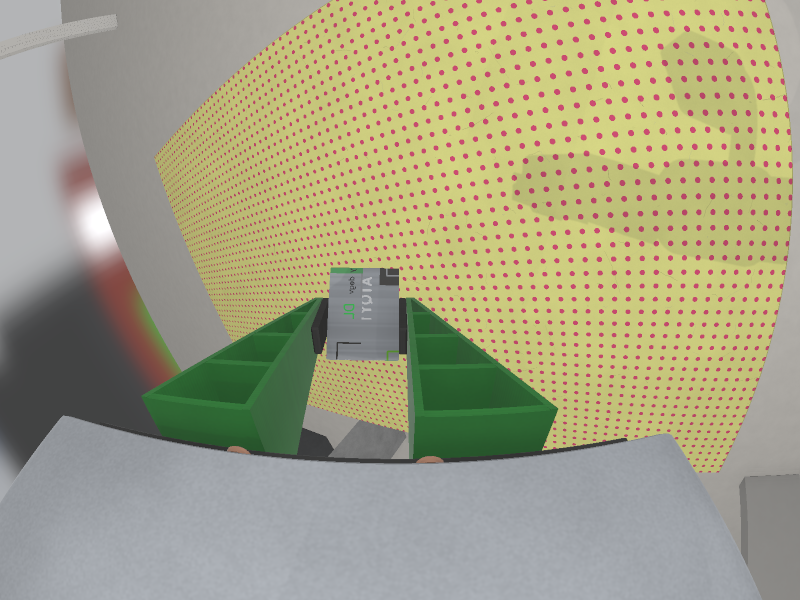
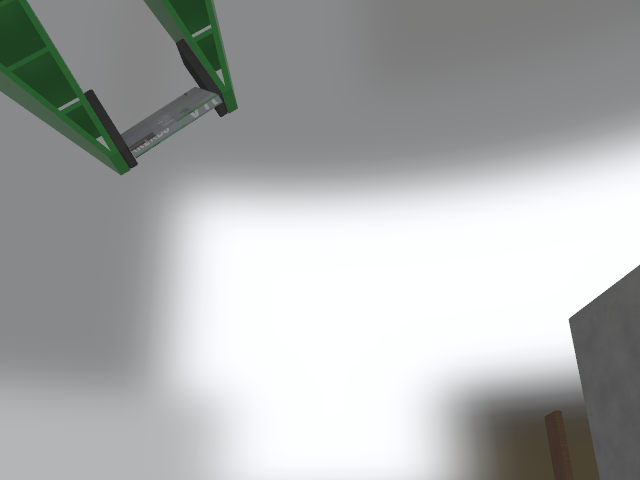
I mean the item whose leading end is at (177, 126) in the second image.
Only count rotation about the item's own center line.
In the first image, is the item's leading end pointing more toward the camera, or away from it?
away
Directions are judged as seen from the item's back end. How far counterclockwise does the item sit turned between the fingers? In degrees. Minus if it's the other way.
-3.2
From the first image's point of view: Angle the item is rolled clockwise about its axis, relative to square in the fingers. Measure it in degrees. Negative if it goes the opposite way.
3.2
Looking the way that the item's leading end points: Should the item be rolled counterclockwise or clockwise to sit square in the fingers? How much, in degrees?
3.2 deg counterclockwise
